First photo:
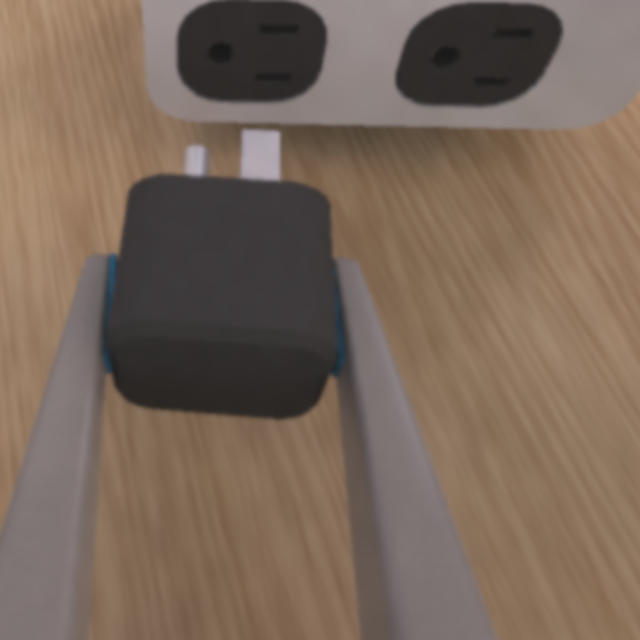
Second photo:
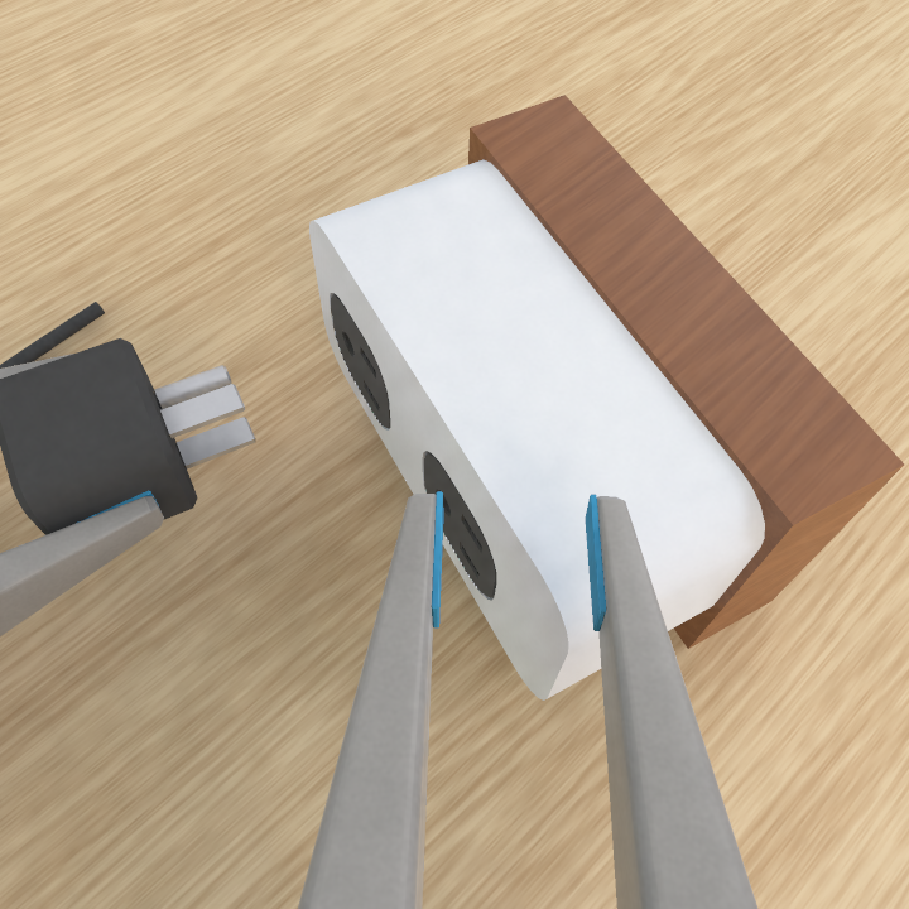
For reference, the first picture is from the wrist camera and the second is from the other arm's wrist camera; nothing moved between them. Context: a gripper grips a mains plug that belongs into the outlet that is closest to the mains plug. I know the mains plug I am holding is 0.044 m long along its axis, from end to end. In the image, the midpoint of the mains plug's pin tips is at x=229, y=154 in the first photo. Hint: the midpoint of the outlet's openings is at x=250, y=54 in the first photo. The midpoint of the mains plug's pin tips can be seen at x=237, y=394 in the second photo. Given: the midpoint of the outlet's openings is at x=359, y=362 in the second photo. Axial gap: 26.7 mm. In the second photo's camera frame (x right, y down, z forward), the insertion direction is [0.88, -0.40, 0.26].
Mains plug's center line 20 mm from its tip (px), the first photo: x=224, y=245
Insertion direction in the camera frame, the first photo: [0.05, -0.81, 0.59]
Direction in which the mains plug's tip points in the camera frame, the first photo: [0.09, -0.81, 0.58]
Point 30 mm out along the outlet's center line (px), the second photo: x=230, y=416
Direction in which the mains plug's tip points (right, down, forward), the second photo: [0.90, -0.37, 0.24]
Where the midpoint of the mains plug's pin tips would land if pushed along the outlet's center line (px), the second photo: x=351, y=348
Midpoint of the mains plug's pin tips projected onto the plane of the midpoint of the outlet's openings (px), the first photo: x=229, y=54
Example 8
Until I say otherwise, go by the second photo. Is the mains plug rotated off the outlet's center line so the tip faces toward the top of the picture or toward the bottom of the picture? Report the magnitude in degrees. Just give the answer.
2 deg down
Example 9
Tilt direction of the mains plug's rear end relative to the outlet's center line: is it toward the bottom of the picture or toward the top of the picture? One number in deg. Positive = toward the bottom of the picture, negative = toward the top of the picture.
-2
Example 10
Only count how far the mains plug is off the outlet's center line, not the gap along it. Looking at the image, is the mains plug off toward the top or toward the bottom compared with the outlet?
It's off toward the top of the image.
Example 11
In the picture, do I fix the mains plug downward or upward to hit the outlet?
Fix it downward in the picture.
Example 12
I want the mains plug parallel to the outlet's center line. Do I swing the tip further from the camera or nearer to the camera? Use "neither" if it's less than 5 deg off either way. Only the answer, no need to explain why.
neither
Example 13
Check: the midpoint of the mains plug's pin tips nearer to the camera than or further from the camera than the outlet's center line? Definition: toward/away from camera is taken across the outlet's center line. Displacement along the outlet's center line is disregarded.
Further
